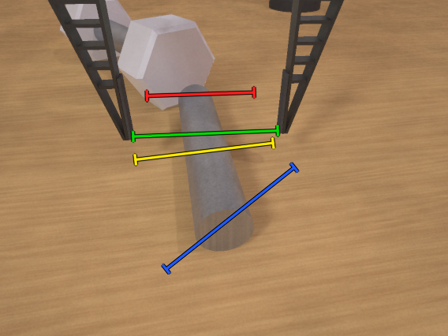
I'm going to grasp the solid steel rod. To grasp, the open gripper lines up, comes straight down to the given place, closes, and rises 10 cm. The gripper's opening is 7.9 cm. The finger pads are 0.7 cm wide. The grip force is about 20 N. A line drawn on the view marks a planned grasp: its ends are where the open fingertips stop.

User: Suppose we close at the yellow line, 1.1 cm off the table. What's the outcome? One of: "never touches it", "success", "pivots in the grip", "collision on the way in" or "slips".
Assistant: success
